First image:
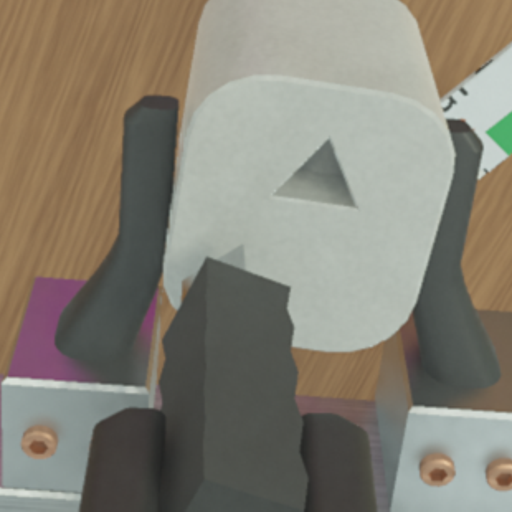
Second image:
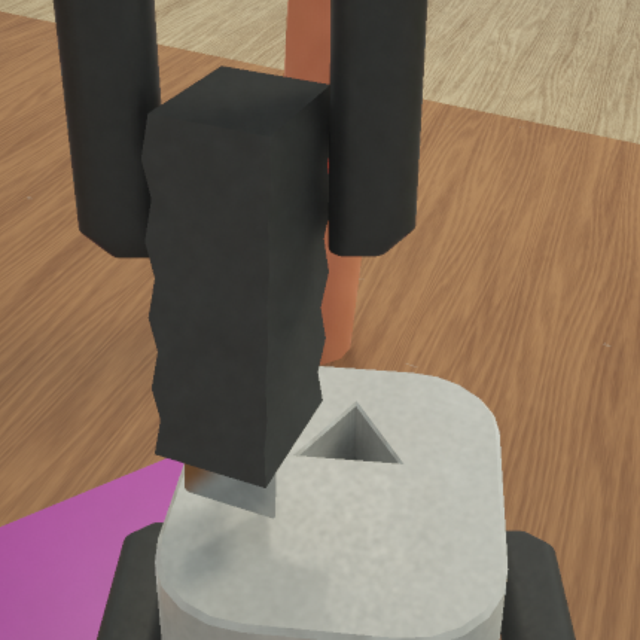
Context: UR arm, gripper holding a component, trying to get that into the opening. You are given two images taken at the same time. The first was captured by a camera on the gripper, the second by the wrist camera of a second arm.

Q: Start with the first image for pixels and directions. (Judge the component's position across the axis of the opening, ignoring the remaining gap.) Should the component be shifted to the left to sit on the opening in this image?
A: No
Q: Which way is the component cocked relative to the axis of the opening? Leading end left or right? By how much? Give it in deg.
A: Left, 2°
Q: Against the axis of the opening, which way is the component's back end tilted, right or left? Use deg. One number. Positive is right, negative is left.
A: 2
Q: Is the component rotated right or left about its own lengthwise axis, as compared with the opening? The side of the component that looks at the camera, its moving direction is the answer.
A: Right
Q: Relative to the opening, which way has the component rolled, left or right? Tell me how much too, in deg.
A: Right, 15°
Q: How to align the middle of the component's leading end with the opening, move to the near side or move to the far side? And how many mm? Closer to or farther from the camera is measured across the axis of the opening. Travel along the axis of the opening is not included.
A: Near side, 9.1 mm
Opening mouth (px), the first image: (319, 182)
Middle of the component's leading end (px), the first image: (225, 274)
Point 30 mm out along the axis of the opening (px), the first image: (336, 389)
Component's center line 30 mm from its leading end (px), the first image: (226, 508)
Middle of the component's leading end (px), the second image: (241, 487)
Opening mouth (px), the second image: (351, 439)
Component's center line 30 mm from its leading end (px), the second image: (243, 140)
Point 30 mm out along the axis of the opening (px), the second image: (358, 128)
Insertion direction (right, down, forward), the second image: [-0.01, 0.89, 0.45]
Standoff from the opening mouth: 3.1 mm
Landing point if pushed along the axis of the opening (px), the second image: (242, 517)
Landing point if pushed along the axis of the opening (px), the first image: (226, 256)
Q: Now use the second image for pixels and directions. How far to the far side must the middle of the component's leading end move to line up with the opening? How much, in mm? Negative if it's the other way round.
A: 9.7
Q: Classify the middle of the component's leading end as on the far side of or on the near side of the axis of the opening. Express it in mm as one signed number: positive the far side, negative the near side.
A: -9.7
